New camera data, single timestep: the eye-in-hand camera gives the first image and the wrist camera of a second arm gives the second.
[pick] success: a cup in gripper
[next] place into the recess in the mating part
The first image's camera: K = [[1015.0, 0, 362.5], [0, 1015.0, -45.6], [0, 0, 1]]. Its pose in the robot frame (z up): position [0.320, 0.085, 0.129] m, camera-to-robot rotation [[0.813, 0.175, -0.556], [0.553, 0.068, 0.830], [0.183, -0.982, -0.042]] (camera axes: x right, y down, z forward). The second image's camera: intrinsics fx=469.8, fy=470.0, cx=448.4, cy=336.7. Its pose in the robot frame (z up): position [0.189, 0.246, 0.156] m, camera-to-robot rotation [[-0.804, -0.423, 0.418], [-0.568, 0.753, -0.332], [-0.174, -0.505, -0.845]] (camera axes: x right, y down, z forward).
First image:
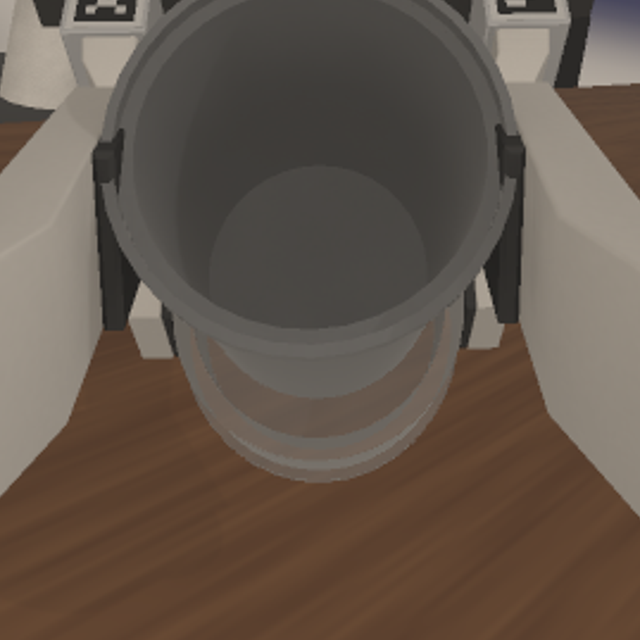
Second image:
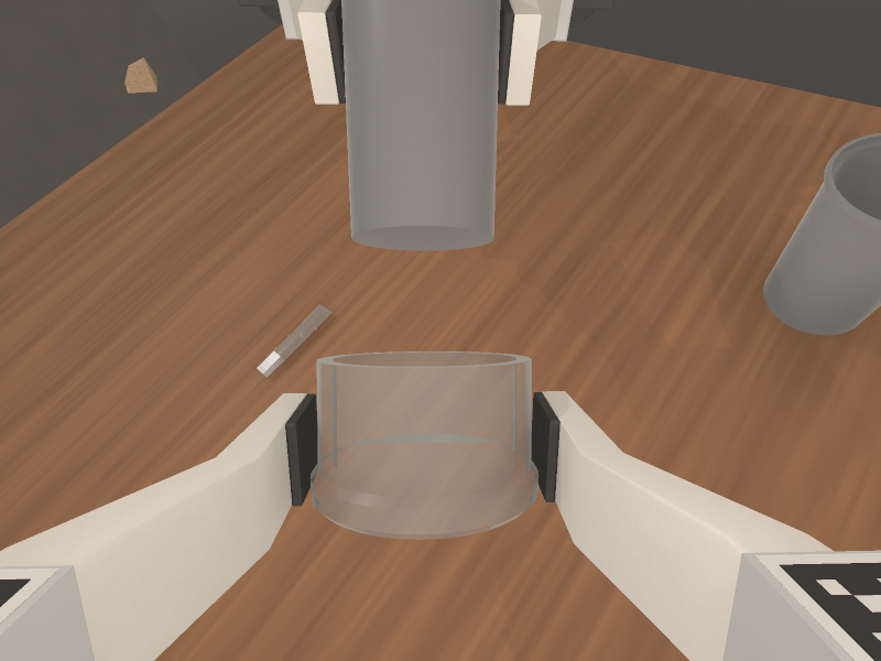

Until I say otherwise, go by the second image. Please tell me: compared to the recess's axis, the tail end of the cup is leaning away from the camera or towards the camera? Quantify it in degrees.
0°

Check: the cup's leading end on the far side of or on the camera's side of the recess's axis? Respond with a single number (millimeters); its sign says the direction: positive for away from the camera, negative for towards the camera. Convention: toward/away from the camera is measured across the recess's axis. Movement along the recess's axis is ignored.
1.9

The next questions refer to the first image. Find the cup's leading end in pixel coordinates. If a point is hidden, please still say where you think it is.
x=318, y=272

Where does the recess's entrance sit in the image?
x=319, y=298

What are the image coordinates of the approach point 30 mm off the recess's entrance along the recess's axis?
x=315, y=251

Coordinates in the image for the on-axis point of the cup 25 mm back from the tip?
x=315, y=222

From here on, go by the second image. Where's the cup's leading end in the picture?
x=423, y=240

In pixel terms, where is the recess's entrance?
x=425, y=357

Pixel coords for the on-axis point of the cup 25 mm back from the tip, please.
x=422, y=125

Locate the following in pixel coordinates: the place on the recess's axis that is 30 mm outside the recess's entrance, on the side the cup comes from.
x=424, y=220

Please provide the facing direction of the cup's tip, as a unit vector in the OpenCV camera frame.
[0.01, 1.00, 0.03]

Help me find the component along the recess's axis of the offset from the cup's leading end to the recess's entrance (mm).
26.0

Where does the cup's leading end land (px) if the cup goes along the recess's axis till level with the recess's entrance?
x=423, y=357

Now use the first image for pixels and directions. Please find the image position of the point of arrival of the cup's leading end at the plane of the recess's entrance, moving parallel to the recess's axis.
x=321, y=311

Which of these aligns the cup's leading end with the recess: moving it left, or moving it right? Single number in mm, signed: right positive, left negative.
-0.4
